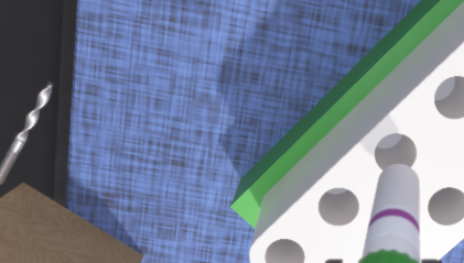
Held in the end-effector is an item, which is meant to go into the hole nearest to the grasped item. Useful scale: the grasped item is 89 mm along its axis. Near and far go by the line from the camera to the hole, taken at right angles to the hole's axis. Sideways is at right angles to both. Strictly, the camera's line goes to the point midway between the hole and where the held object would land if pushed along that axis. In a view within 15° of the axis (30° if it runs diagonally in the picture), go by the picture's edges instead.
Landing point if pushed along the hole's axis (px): [391, 167]
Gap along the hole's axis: 20.2 mm
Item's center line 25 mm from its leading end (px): [396, 207]

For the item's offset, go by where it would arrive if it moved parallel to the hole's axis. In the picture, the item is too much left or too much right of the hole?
Too much left

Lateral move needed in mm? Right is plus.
3.4 mm
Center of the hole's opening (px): [395, 154]
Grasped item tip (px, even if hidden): [398, 183]
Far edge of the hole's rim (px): [403, 172]

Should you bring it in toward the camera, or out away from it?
In toward the camera

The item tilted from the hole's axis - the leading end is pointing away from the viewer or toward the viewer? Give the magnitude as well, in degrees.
Away, 4.2 degrees

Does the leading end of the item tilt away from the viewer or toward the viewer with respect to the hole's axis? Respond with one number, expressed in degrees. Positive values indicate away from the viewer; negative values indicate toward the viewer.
4.2
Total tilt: 9.2 degrees
